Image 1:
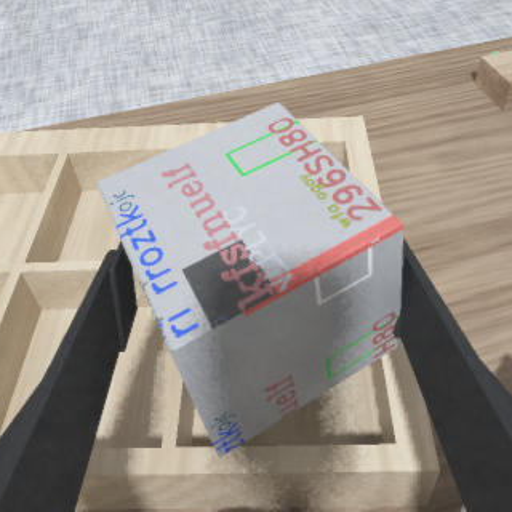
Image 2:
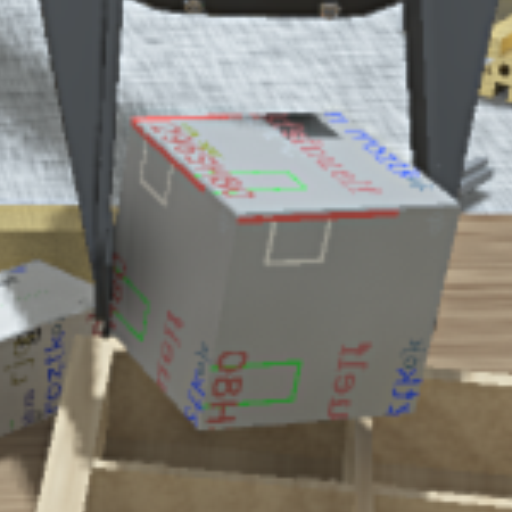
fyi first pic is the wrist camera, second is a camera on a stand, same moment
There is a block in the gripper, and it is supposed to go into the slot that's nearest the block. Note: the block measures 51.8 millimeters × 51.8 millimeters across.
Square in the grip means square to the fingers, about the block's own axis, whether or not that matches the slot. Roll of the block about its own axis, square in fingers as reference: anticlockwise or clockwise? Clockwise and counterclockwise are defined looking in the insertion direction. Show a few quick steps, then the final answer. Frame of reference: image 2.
Across its bottom, its midline runs from (149, 375) to (354, 361)
Square in the fingers, that would run from (139, 352) to (368, 384)
So it's rolled about 26° anticlockwise
So: anticlockwise
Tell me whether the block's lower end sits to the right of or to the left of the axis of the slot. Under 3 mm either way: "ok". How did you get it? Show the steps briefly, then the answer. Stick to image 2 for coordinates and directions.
Bottom at (253, 368), slot at (228, 413)
Gap along the axis ≈ 11.8 mm
Pushed straight in, it lands at (248, 416)
Its miss has a component of 20.3 px to the right
Scale that way ≈ 4.53 px/mm
Offset = 20.3 / 4.53 = 4.5 mm
So: right
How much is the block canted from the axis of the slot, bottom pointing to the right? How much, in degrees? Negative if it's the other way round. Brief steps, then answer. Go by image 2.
Bottom at (253, 368)
30 mm back along its center line: (277, 242)
If it were straight, that would be at (267, 241)
The difference has a component of 10.7 px to the right
At about 4.71 px/mm, that's 10.7 / 4.71 = 2.3 mm
Its upper end leans asin(2.3 / 30) = 4° that way, so its bottom points to the left
So: -4
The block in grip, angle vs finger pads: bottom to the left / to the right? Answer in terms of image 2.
left
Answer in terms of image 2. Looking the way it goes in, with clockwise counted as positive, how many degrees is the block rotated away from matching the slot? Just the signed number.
-28
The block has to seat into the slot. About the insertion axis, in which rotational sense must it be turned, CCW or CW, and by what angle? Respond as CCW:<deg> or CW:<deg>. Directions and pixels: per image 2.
CW:28
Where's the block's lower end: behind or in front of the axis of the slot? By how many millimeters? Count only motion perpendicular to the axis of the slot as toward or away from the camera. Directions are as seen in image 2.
0.3 mm in front
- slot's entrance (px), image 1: (281, 342)
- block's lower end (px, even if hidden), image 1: (264, 319)
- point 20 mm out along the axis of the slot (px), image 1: (279, 303)
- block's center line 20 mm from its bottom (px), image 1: (254, 277)
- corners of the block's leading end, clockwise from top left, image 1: (150, 296), (295, 222), (395, 346), (221, 455)
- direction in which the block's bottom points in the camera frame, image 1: [0.14, 0.76, 0.63]
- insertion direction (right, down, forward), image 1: [0.07, 0.77, 0.64]
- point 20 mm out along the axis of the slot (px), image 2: (236, 331)
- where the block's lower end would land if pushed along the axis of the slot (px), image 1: (266, 342)
